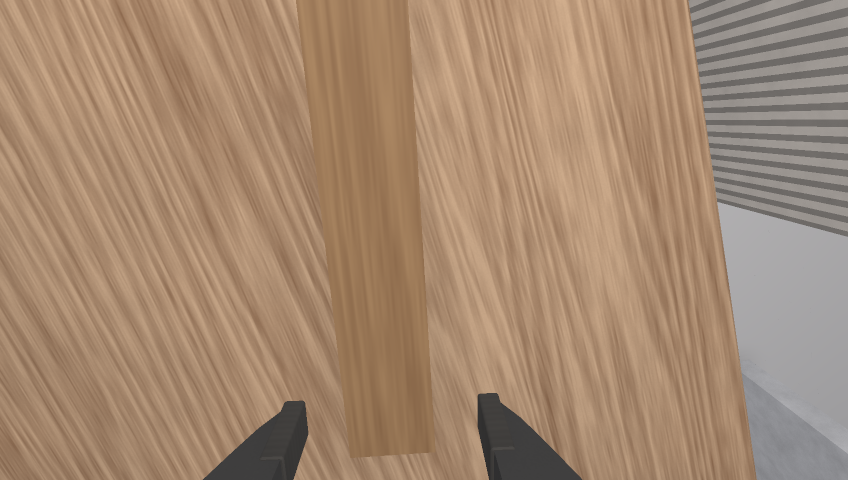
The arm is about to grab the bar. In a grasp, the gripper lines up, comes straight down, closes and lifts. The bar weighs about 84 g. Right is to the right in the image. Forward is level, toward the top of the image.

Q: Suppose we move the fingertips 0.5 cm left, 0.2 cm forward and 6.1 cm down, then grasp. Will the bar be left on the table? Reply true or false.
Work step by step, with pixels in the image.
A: Open fingertips: [325, 332] and [449, 327]
Their height above the table: 0.5 cm
Way in: clear.
The fingers overlap it by 1.1 cm from their tips.
Width at the pads: 4.1 cm
Once gripped, the pads press on it head-on.
Weight: about 84 g
Center of mass: [376, 249], 4.0 cm horizontally from the middle of where it's gripped
The pads can hold that.
Answer: false

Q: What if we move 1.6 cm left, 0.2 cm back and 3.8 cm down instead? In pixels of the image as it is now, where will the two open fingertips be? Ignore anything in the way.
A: [290, 366] and [428, 361]

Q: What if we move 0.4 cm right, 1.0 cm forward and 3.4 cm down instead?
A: [333, 344] and [476, 339]

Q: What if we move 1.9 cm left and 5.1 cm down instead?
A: [290, 346] and [420, 341]

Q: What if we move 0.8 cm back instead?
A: [308, 437] and [476, 430]

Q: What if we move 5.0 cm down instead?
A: [331, 348] and [462, 343]

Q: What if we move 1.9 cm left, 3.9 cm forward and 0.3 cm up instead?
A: [238, 316] and [424, 309]

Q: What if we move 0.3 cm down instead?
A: [308, 412] and [476, 405]
